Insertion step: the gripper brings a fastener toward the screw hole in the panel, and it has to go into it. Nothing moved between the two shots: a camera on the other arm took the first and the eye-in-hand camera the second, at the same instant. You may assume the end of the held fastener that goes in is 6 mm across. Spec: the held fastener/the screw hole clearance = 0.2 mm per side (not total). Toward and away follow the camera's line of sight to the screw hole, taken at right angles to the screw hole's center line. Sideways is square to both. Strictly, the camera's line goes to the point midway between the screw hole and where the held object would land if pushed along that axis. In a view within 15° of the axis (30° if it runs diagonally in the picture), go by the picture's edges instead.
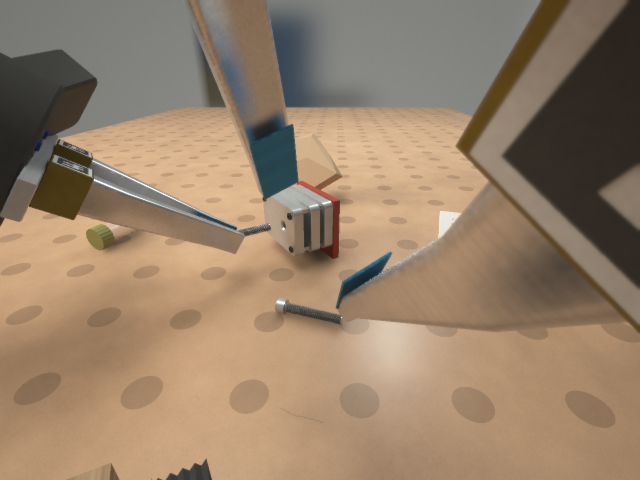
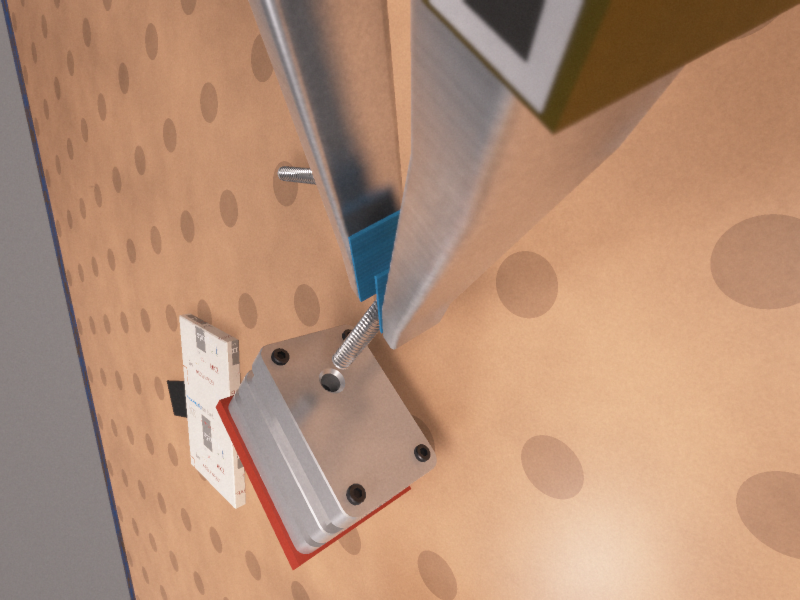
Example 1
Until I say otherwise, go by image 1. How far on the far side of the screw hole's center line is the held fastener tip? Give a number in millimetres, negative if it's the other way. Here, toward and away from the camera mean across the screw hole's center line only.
-1.7

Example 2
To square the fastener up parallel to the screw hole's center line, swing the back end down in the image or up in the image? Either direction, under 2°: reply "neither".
neither

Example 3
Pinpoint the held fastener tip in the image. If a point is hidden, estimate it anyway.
(269, 226)

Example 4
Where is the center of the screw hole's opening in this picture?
(283, 225)

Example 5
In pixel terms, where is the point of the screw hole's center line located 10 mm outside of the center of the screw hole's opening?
(271, 228)

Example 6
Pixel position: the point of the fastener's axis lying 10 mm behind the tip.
(257, 229)

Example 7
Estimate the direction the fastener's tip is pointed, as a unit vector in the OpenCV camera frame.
[0.85, -0.24, 0.47]

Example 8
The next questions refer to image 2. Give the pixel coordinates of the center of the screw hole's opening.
(332, 380)

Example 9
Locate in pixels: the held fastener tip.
(341, 361)

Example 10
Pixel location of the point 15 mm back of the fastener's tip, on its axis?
(364, 331)

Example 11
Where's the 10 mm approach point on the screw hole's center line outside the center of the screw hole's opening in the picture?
(346, 363)

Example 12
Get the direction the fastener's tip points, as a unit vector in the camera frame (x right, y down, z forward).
[-0.50, 0.61, 0.62]

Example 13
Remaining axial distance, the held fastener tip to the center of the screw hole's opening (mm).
11.5 mm

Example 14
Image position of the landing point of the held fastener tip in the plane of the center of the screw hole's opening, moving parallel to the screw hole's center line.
(325, 381)

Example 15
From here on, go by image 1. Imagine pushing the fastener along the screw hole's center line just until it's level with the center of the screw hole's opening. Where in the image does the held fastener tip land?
(283, 223)

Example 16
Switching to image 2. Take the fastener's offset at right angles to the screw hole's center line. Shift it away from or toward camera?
Away

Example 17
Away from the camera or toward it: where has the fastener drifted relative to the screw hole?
Toward it
